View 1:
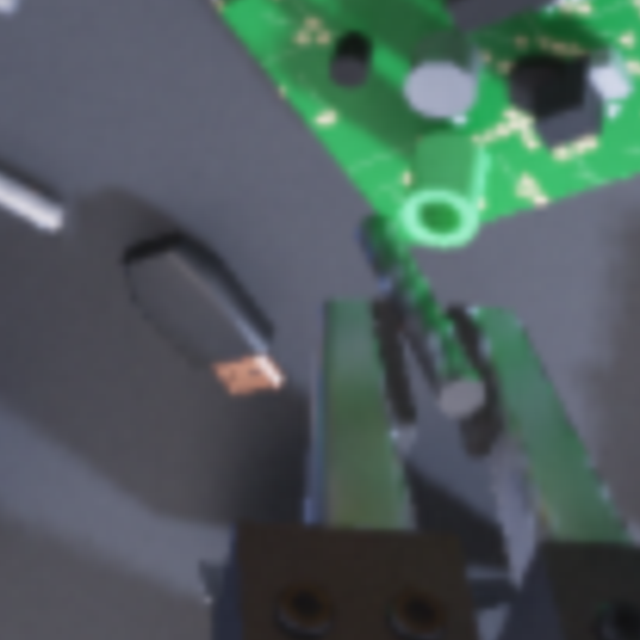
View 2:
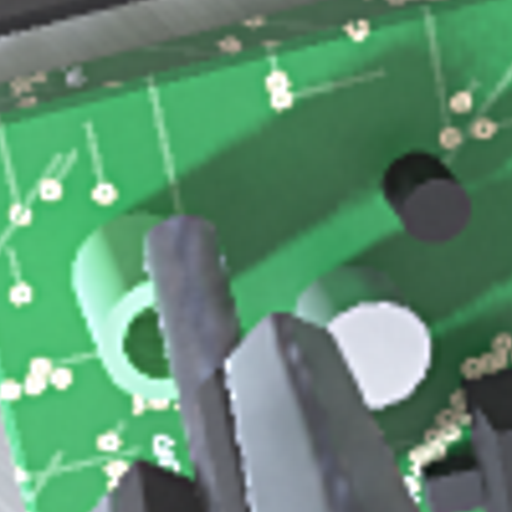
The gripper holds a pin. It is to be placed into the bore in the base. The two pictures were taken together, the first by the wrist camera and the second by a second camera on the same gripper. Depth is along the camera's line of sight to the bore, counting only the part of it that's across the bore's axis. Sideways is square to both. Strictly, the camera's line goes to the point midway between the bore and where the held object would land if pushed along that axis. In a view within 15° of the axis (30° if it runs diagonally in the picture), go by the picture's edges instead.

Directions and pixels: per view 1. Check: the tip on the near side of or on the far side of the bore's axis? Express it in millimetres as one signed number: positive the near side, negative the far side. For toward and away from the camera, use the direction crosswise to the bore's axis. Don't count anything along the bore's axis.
-2.7
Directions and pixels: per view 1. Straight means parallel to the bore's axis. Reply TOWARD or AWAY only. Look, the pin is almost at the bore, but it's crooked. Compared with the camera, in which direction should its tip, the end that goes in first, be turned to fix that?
TOWARD
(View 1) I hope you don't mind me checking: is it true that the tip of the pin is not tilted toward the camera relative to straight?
Yes
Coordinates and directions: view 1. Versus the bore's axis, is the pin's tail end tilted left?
no
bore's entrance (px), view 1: (439, 218)
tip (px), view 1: (374, 230)
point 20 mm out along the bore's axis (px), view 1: (410, 365)
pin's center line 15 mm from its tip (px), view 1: (419, 315)
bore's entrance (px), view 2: (167, 340)
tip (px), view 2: (180, 240)
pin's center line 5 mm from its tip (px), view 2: (197, 311)
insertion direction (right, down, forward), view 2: [-0.03, -0.37, 0.93]
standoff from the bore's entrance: 1.1 mm
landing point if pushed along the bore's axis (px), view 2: (176, 232)
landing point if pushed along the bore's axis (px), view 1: (376, 223)
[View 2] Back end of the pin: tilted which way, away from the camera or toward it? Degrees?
Away from the camera, 26°
